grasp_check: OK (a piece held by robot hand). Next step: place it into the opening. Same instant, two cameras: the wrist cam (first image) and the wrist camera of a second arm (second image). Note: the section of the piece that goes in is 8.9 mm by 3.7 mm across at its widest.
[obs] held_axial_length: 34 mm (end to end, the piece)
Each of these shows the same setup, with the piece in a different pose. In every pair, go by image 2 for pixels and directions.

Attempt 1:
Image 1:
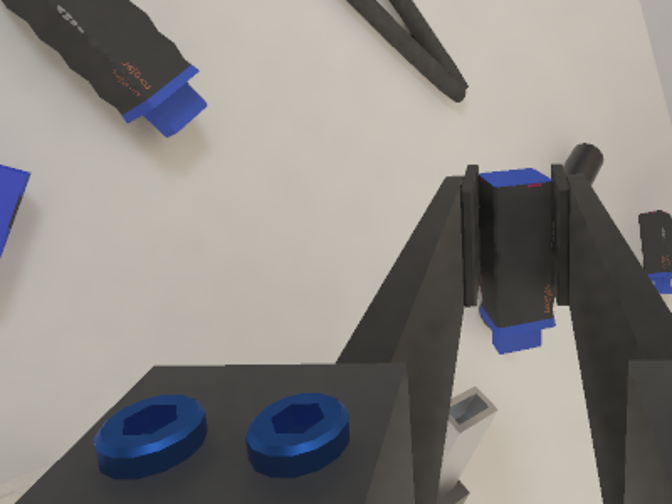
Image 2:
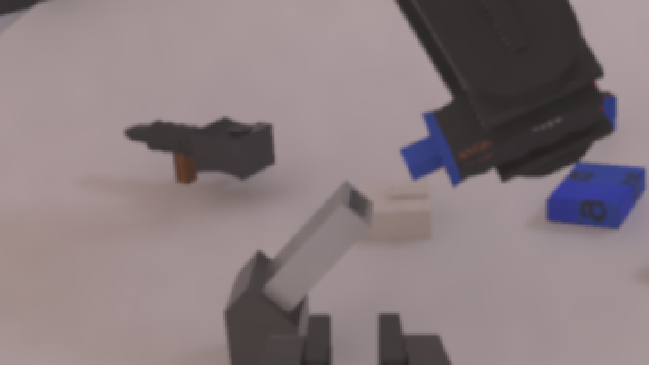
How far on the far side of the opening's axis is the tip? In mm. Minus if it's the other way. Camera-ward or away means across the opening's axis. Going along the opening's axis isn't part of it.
-6.8
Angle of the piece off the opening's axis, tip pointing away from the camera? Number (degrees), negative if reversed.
-16
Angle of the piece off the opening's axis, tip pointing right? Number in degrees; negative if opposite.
-22
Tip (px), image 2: (406, 165)
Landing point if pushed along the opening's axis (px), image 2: (356, 218)
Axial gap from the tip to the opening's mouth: 13.2 mm

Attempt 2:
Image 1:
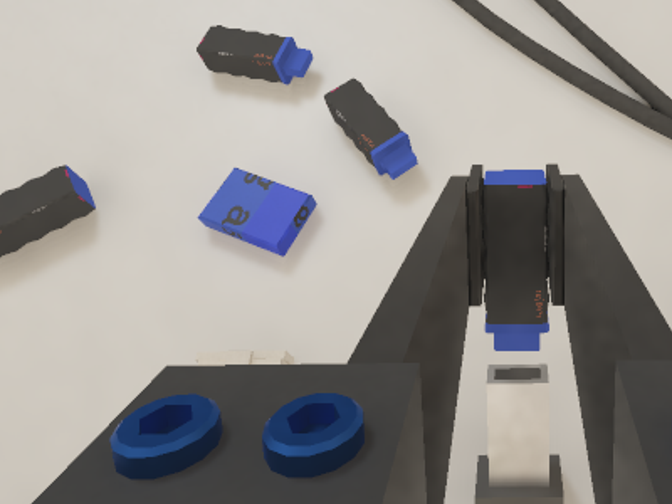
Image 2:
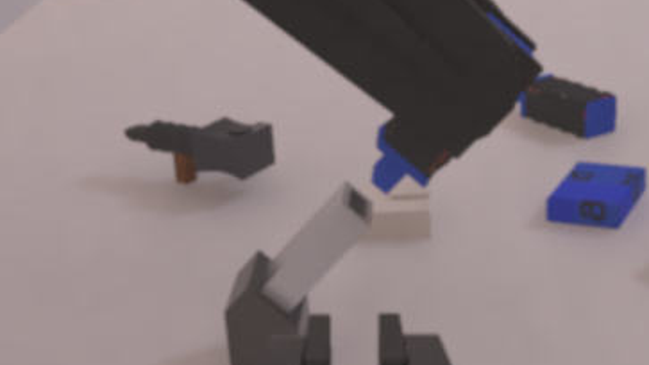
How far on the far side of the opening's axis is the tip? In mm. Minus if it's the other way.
0.0
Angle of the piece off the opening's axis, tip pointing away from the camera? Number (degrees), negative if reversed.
0
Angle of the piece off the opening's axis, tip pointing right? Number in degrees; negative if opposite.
0
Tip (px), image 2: (379, 180)
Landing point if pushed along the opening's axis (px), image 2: (357, 203)
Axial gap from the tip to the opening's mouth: 5.9 mm

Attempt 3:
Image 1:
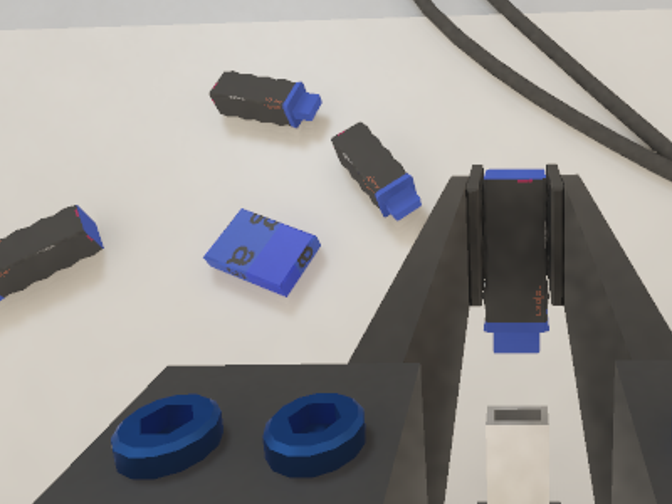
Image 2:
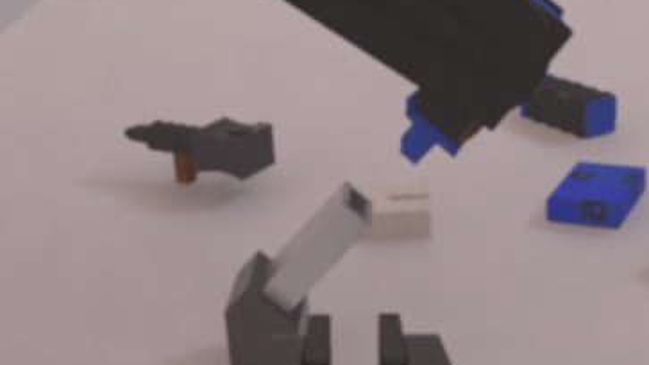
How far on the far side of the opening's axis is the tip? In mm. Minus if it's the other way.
0.0
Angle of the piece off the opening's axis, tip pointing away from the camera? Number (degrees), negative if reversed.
0
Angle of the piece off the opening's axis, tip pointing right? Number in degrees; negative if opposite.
0
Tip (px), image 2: (407, 151)
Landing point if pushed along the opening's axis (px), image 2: (358, 203)
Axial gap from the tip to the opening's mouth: 13.5 mm

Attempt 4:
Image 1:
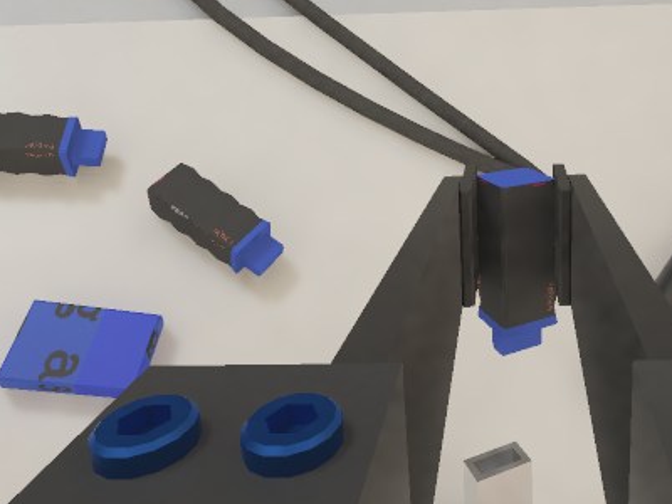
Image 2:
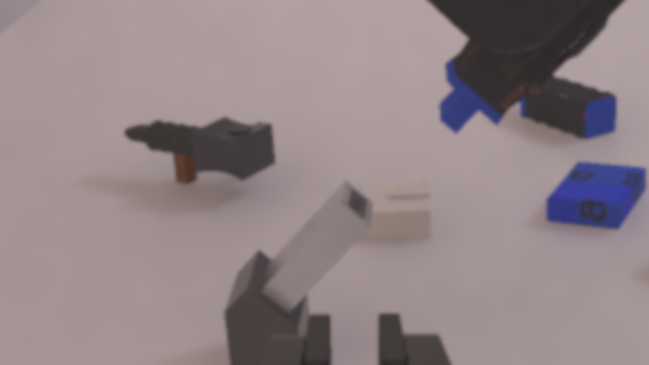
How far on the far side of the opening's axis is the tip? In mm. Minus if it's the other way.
-4.8
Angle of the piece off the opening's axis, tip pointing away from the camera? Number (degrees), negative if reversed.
0
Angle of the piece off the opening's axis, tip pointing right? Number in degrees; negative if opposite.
0
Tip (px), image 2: (447, 119)
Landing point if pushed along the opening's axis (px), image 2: (357, 214)
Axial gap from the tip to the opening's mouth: 23.6 mm

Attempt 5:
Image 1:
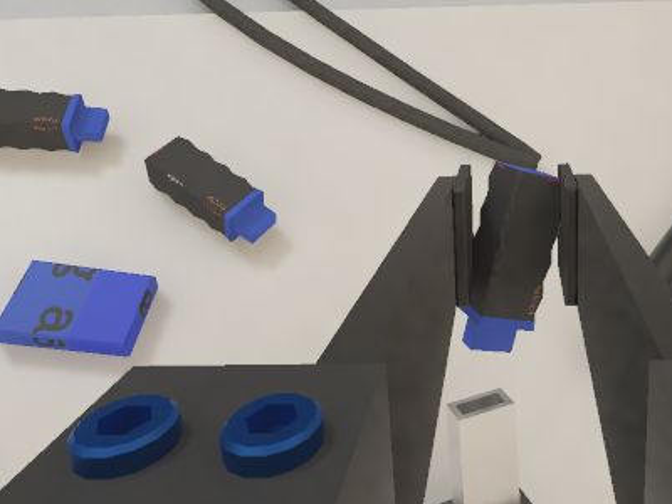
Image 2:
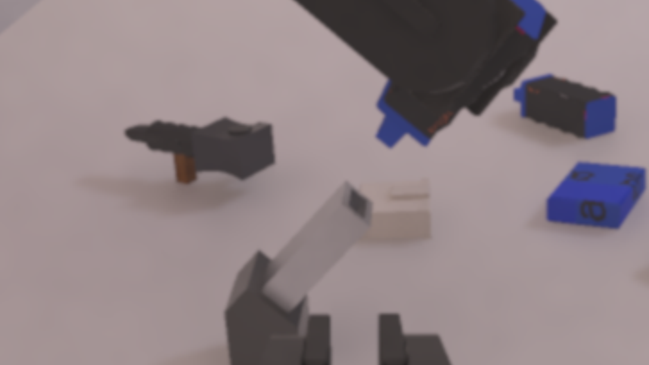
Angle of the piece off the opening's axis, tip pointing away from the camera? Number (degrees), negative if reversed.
18
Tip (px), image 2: (388, 130)
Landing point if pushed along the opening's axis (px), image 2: (336, 185)
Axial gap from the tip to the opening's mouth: 14.0 mm
